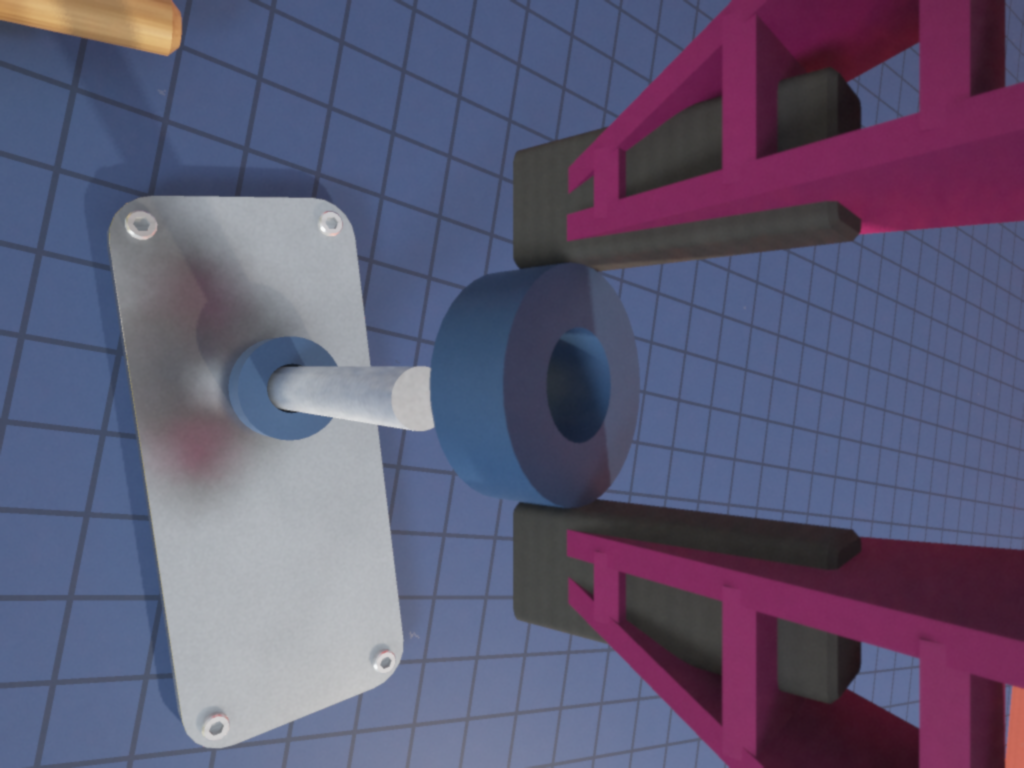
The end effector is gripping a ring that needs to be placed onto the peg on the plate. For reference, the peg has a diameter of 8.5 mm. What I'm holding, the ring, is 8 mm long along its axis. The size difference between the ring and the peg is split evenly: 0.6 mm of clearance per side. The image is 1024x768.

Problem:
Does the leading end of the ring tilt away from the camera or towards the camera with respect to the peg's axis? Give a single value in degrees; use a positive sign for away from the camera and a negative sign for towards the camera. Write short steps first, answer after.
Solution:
If it were straight, the ring would be seen about 34° from end-on
It's seen about 51° from end-on
Its tail end leans 51 - 34 = 17° away from the camera, so its leading end points towards the camera
Answer: -17
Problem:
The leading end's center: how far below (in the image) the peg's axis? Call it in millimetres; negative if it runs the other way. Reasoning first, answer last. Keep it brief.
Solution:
Leading end at [508, 385], peg at [421, 398]
Gap along the axis ≈ 29.8 mm
Pushed straight on, it lands at [376, 380]
Its miss has a component of 15.5 px up in the image
Scale that way ≈ 7.78 px/mm
Offset = 15.5 / 7.78 = 2.0 mm
Answer: -2.0
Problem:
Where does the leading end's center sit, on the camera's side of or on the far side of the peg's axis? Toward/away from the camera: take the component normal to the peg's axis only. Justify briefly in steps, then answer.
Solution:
Leading end at [508, 385], peg at [421, 398]
Gap along the axis ≈ 29.8 mm
Pushed straight on, it lands at [376, 380]
Its miss has a component of 46.2 px towards the camera
Scale that way ≈ 7.13 px/mm
Offset = 46.2 / 7.13 = 6.5 mm
Answer: Camera's side
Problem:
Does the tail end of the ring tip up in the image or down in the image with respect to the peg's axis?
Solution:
Up
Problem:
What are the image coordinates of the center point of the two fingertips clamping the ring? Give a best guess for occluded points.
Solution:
[535, 385]
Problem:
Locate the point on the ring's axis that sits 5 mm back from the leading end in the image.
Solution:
[552, 385]
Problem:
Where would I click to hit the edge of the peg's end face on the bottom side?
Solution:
[419, 431]
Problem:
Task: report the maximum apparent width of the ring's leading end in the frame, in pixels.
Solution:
225 px
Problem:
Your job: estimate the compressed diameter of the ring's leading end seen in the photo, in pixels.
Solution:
144 px
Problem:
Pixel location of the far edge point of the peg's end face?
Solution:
[449, 400]
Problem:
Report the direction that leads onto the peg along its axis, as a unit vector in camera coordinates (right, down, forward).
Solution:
[-0.57, -0.02, 0.82]
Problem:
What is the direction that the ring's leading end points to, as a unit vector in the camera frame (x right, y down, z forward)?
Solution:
[-0.78, 0.00, 0.63]
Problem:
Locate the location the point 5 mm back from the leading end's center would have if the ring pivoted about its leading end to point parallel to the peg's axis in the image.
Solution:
[540, 386]
